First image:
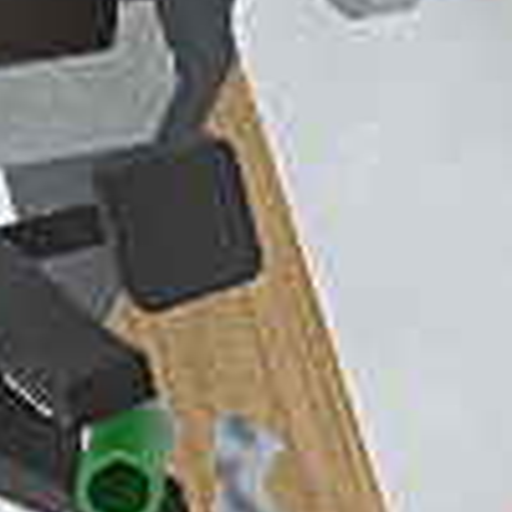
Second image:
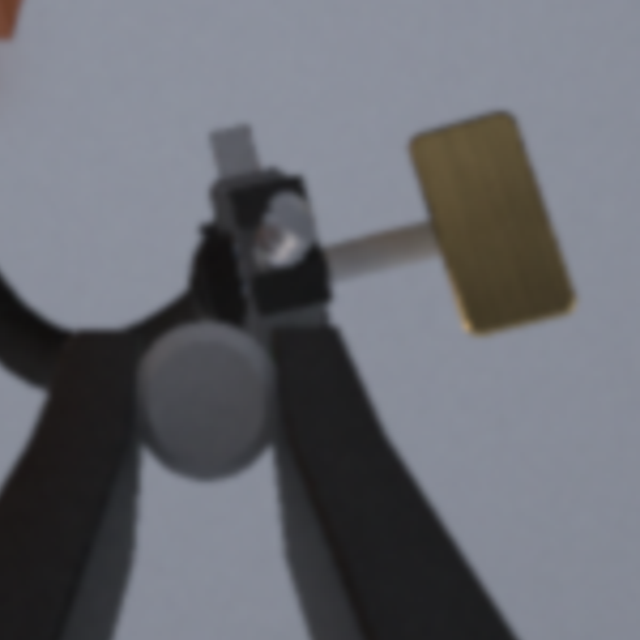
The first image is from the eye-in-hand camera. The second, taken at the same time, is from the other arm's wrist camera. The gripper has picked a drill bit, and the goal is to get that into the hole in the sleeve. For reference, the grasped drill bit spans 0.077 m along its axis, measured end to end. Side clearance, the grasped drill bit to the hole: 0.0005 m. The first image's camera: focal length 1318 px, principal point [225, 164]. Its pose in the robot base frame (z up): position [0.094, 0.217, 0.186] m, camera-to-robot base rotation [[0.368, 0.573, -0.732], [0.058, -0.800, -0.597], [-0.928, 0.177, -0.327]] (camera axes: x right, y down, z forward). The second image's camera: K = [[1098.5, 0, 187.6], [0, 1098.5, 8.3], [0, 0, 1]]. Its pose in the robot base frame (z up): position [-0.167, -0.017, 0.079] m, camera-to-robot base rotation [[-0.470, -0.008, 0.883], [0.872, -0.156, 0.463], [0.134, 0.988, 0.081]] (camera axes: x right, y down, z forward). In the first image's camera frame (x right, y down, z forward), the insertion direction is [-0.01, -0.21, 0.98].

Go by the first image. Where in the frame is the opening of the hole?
[119, 491]
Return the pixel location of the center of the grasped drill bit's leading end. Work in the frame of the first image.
[247, 435]
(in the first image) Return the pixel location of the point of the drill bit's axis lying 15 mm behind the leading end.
[248, 480]
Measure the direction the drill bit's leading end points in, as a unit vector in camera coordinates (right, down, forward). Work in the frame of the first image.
[0.01, -0.19, 0.98]
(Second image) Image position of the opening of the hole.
[206, 388]
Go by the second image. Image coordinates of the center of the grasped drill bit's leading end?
[294, 219]
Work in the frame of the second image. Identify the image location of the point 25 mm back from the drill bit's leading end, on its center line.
[286, 232]
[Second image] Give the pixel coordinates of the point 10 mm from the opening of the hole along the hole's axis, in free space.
[206, 384]
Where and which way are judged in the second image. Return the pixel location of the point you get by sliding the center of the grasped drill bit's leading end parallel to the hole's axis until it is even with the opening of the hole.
[307, 204]
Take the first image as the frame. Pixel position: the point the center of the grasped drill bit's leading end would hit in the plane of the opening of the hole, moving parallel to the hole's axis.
[243, 375]
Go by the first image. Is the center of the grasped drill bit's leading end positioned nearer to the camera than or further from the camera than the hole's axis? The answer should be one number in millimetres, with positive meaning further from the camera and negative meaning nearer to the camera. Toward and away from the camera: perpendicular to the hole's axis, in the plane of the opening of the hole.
-21
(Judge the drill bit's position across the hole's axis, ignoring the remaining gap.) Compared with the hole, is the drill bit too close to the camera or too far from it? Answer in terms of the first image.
Too close
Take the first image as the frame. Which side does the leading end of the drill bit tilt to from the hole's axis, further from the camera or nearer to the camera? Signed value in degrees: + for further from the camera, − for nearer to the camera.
1.0
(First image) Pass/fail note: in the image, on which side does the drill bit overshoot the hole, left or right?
Right
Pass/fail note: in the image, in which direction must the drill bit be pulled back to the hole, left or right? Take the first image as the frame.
Left
